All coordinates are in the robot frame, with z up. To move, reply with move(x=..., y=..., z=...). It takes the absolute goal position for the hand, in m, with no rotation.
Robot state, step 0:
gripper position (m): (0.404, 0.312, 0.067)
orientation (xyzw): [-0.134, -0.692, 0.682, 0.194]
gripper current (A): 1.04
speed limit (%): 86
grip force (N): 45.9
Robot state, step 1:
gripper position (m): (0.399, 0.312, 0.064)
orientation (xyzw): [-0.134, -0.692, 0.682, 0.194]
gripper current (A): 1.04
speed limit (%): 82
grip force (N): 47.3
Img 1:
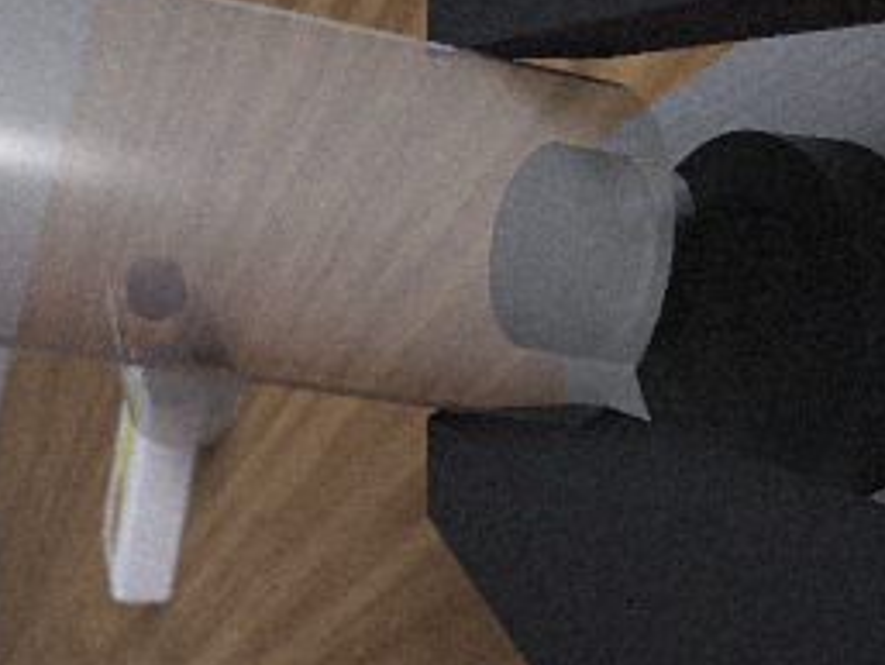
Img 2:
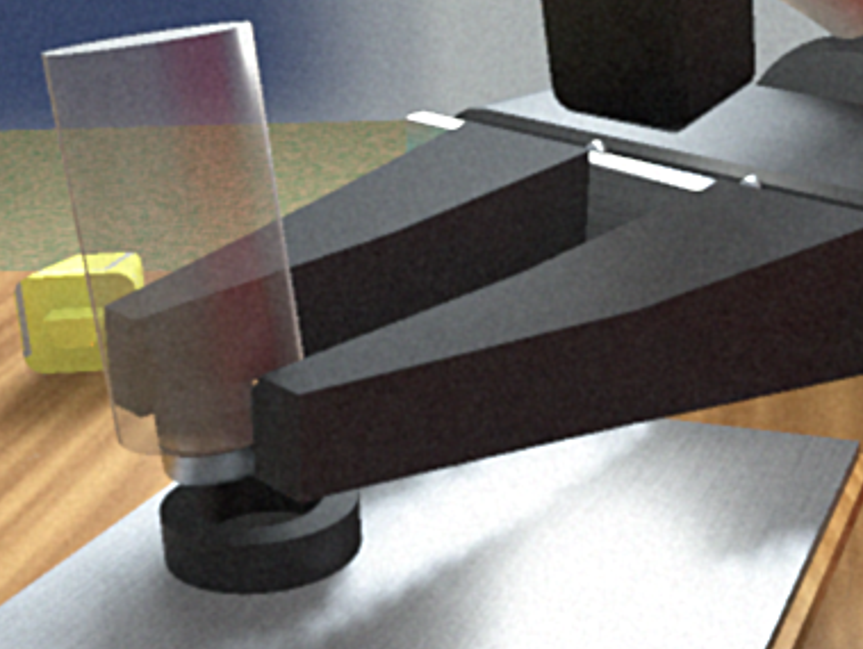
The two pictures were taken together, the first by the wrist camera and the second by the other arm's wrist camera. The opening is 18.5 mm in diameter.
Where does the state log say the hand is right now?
(0.399, 0.312, 0.064)
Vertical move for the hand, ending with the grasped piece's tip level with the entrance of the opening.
move(x=0.399, y=0.312, z=0.058)
